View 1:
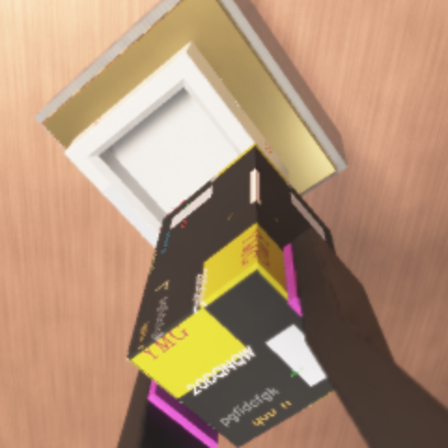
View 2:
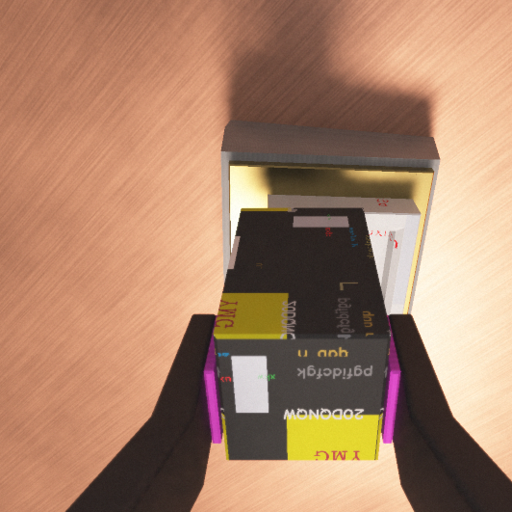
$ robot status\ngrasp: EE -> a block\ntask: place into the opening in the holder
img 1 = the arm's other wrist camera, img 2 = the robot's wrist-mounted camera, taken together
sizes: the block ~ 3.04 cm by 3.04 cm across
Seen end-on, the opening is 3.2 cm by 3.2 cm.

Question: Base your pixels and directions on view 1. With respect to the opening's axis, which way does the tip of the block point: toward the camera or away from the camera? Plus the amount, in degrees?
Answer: away, 3°
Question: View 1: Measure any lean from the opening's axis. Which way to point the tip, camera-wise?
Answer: Toward the camera.
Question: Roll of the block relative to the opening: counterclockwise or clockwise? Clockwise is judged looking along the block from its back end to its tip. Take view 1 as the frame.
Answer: counterclockwise
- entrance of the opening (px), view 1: [177, 171]
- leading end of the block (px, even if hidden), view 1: [247, 223]
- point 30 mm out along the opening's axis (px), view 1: [159, 222]
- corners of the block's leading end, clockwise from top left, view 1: [167, 217], [254, 145], [327, 229], [241, 291]
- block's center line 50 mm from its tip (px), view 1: [246, 342]
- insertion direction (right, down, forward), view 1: [0.05, -0.61, 0.79]
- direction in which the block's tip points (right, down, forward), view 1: [0.00, -0.58, 0.82]
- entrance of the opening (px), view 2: [338, 280]
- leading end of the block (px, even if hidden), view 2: [302, 261]
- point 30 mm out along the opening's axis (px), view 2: [351, 334]
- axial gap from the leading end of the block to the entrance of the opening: 20.4 mm
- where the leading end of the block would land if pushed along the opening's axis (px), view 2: [297, 229]
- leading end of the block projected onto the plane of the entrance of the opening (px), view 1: [251, 188]
